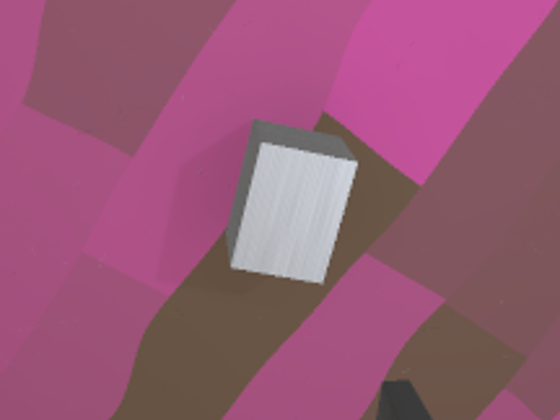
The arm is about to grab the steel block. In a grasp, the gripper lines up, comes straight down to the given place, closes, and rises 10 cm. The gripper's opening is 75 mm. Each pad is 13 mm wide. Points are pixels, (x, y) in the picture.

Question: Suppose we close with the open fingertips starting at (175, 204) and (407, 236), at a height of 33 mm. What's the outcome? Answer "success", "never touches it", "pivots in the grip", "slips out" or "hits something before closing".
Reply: never touches it
